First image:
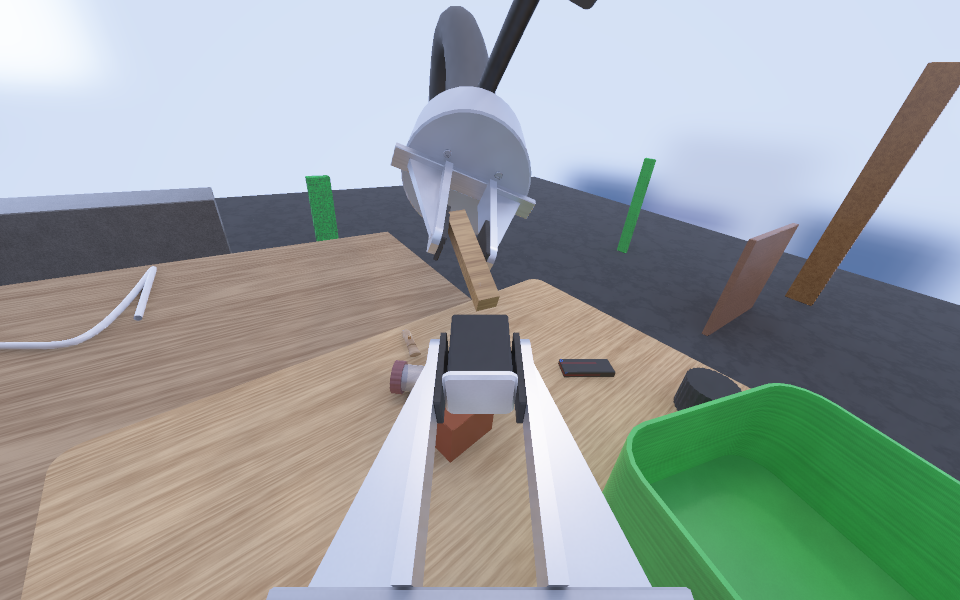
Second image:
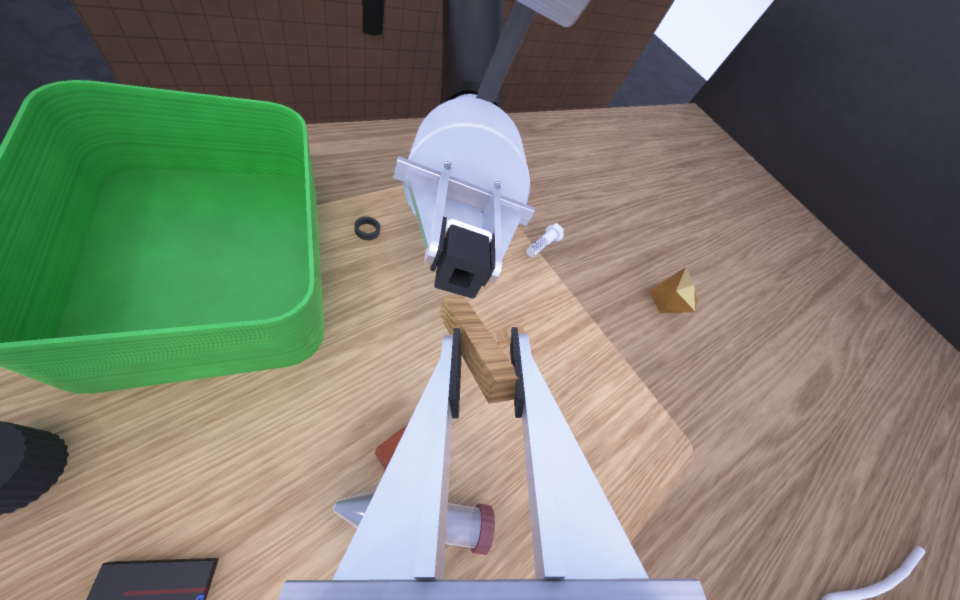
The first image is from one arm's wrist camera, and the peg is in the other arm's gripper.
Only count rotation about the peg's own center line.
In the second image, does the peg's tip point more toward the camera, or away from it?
away

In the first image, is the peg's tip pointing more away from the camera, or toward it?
toward

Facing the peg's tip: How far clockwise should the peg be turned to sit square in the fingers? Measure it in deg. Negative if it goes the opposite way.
+17
